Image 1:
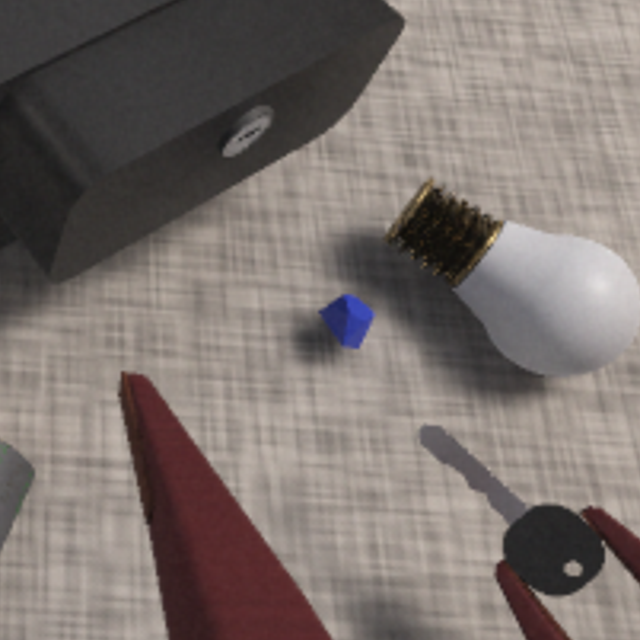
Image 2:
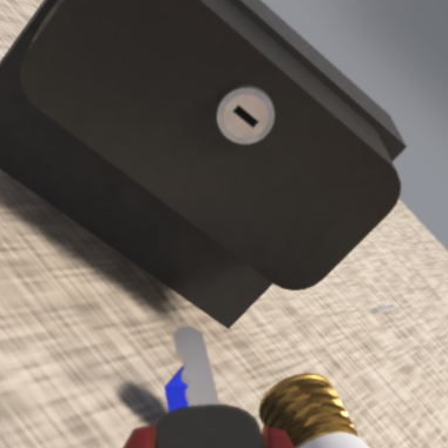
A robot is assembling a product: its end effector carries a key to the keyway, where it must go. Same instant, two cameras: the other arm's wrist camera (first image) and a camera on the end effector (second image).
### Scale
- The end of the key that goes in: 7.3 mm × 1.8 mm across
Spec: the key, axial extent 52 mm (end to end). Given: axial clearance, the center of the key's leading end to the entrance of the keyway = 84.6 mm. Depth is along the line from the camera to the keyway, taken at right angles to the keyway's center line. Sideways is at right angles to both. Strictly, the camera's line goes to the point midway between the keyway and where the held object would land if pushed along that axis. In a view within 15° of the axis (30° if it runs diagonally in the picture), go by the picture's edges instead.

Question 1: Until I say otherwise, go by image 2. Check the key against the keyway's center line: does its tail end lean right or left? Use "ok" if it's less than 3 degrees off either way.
right
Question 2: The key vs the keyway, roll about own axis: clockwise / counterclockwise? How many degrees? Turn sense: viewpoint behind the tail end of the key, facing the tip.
39 degrees counterclockwise
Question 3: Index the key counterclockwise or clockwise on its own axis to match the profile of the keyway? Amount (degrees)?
39 degrees clockwise
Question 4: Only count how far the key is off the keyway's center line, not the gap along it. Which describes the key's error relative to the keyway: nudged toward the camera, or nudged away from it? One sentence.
It's nudged away from the camera.
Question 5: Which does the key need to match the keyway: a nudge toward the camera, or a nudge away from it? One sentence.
It needs a nudge toward the camera.
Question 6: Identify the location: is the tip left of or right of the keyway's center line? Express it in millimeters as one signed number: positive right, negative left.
-19.3
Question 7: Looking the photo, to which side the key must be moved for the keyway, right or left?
Right
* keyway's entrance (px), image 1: [249, 134]
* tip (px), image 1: [421, 427]
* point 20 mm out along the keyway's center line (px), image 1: [297, 189]
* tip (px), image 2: [184, 329]
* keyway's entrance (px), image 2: [245, 116]
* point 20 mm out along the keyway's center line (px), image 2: [249, 140]
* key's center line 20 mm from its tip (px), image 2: [195, 379]
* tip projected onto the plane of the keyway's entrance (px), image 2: [185, 185]
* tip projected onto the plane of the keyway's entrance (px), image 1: [219, 190]
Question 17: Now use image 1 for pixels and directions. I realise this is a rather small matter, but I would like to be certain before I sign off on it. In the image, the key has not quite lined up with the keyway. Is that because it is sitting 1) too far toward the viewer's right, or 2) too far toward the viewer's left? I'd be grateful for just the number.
2
